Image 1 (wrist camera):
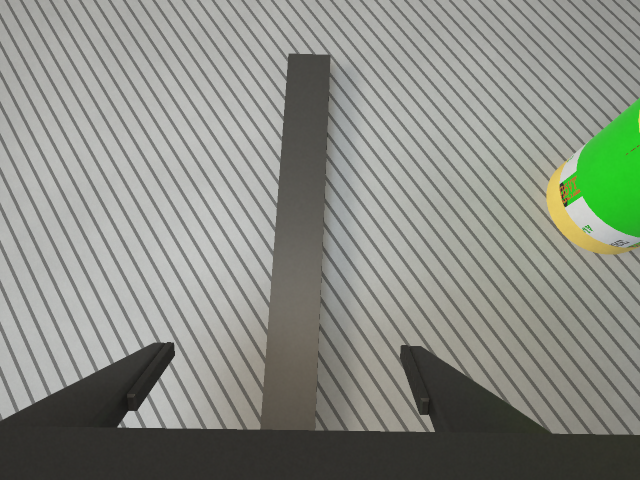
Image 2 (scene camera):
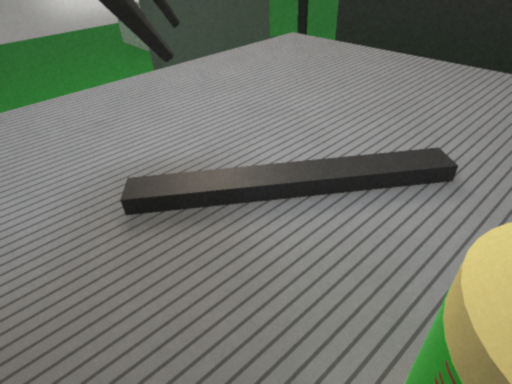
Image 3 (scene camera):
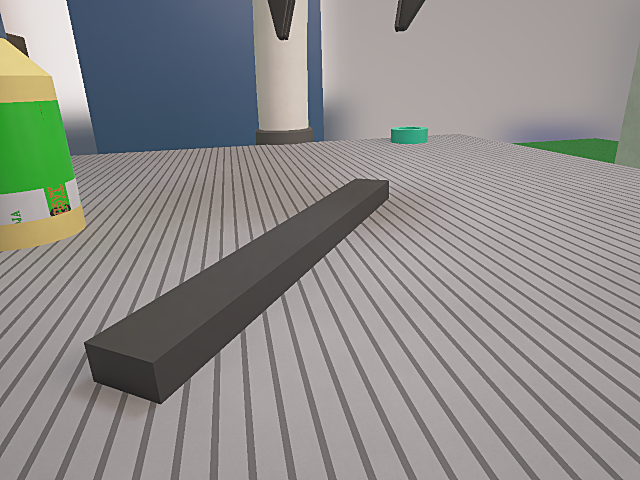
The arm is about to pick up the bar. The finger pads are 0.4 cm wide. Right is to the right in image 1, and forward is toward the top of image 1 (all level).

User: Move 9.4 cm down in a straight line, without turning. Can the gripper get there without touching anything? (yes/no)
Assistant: yes
